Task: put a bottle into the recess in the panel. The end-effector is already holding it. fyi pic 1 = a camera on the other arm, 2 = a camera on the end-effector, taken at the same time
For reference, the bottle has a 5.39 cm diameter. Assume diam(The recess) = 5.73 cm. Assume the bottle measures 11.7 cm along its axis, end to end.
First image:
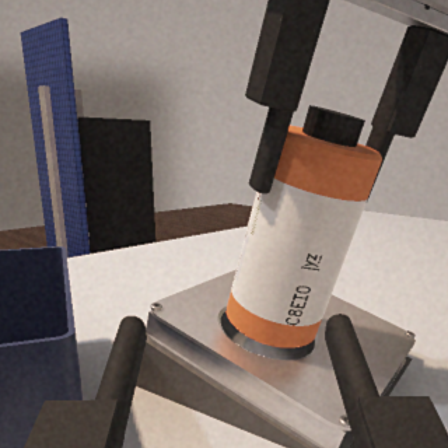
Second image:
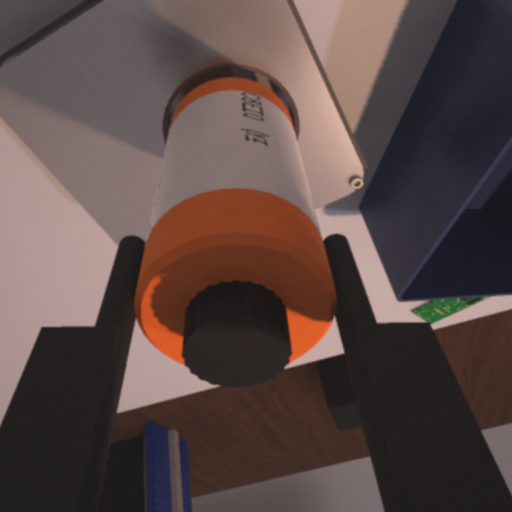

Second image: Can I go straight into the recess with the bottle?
Yes. It's lined up and straight, so guide it straight in.
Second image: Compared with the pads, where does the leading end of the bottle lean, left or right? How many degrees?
0°
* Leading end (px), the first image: (270, 322)
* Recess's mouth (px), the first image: (268, 328)
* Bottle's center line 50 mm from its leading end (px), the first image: (295, 244)
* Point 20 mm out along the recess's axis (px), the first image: (277, 298)
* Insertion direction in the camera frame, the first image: [-0.23, 0.86, 0.45]
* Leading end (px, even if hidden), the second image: (231, 135)
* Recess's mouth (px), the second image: (231, 131)
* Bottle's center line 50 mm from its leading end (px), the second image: (233, 199)
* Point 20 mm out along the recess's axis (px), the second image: (231, 153)
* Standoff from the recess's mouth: 4.2 mm
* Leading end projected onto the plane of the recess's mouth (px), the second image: (231, 131)
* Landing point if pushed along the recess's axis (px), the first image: (268, 328)
